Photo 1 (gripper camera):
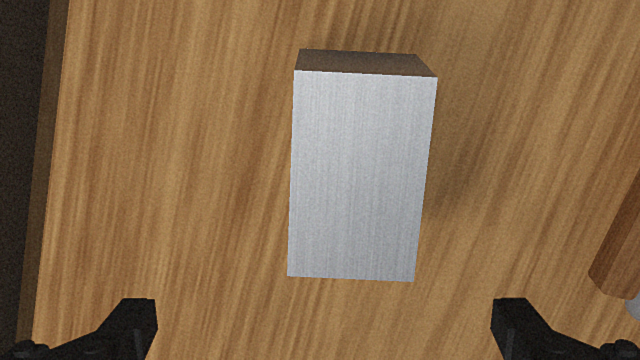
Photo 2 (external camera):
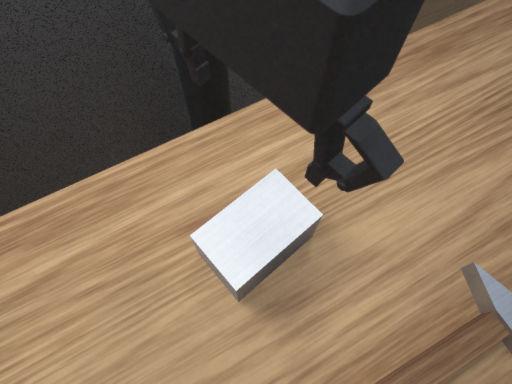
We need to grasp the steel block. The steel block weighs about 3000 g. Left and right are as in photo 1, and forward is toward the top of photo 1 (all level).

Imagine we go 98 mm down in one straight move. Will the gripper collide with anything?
No
